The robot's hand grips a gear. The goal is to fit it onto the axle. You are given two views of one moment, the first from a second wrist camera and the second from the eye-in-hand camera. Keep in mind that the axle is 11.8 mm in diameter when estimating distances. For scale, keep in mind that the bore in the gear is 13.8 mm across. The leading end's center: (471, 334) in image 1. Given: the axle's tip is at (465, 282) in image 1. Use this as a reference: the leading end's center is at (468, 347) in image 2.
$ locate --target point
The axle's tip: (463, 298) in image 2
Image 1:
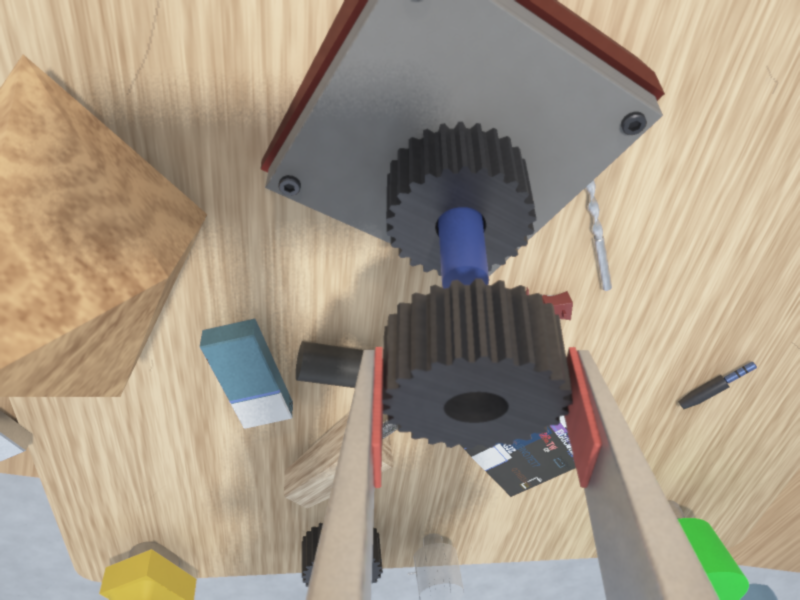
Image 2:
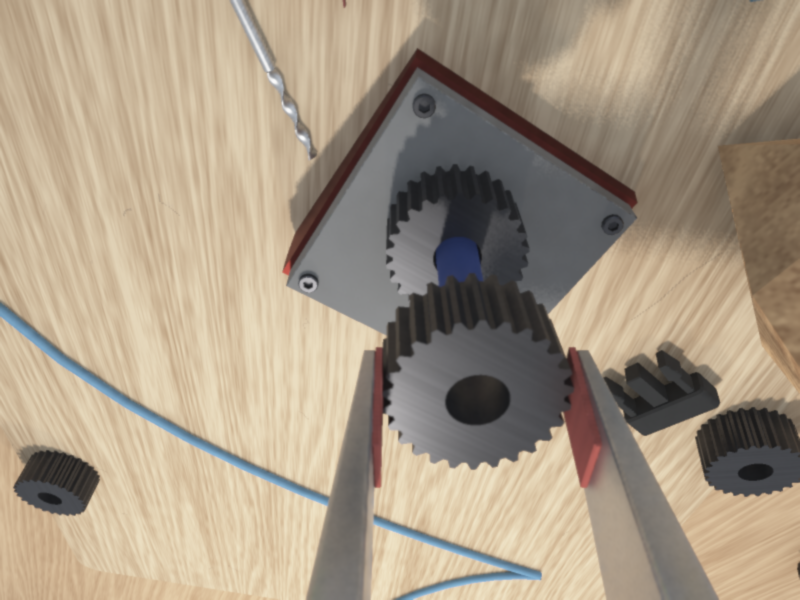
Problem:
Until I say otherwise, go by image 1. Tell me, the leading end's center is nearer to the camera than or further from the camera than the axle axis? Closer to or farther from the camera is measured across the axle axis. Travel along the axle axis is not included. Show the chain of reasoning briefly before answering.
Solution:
Image 1: leading end at (471, 334), axle at (465, 282)
Image 2: leading end at (468, 347), axle at (463, 298)
Let g be the gap along the axis, d the offset away from image 1's camera, and s the offset to the right in image 1
s ≈ 0.3 mm
In image 1 it looks 12.0 mm out along the axis: 0.75 g + 0.67 d = 12.0
In image 2 it looks 11.6 mm out along the axis: 0.57 g - 0.82 d - 0.03 s = 11.6
Solving: g = 17.7 mm, d = -1.9 mm
=> nearer
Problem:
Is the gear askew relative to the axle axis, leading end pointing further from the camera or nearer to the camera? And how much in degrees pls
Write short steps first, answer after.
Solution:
If it were straight, the gear would be seen about 53° from end-on
It's seen about 55° from end-on
Its back end leans 55 - 53 = 2° further from the camera, so its leading end points nearer to the camera
=> nearer, 2°
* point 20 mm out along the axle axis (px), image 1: (471, 346)
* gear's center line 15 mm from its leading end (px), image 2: (475, 388)
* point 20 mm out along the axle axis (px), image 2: (470, 347)
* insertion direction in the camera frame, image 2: [0.00, -0.56, 0.83]
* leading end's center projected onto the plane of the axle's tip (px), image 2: (462, 304)
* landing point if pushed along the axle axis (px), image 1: (466, 277)
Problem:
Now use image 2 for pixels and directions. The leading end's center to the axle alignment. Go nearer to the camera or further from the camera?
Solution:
nearer
